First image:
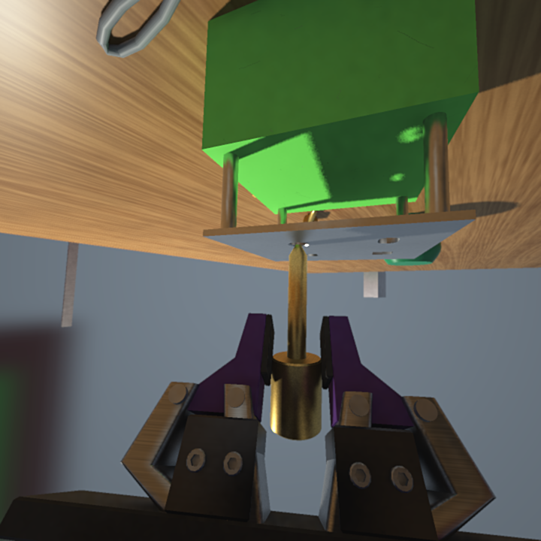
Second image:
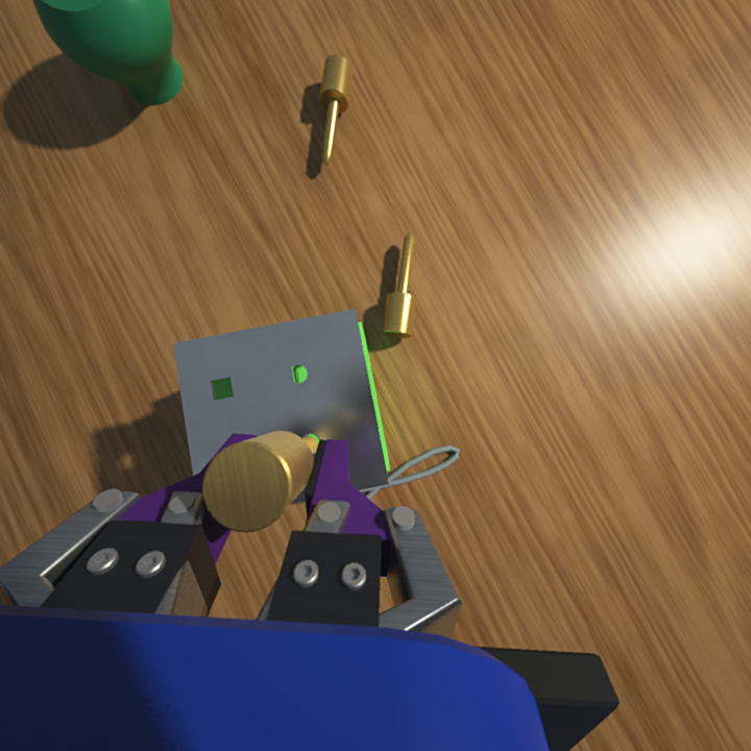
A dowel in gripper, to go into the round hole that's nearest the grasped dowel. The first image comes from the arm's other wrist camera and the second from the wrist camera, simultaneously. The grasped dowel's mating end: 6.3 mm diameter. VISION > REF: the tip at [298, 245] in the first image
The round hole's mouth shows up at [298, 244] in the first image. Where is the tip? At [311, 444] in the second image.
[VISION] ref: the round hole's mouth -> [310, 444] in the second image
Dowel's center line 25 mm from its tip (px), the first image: [297, 318]
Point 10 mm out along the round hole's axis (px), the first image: [298, 273]
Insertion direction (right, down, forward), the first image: [0.02, -1.00, 0.08]
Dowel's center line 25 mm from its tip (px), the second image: [293, 455]
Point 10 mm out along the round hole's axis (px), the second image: [304, 448]
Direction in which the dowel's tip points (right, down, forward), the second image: [-0.01, 0.07, 1.00]
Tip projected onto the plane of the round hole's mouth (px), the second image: [311, 444]
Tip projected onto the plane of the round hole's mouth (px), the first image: [298, 244]

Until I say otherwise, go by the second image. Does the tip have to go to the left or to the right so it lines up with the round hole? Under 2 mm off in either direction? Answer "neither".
neither

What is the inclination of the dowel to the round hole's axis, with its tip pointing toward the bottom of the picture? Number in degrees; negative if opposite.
0.0

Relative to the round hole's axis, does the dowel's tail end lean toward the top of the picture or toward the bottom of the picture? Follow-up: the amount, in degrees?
0.0°

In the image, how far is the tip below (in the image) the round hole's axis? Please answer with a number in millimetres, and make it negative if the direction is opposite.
0

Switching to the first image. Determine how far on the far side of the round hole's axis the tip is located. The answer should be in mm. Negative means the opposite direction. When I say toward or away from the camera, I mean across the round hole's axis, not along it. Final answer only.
0

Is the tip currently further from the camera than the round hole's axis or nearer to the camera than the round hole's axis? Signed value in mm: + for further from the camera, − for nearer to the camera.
0

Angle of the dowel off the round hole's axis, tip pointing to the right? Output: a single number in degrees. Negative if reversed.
0.0
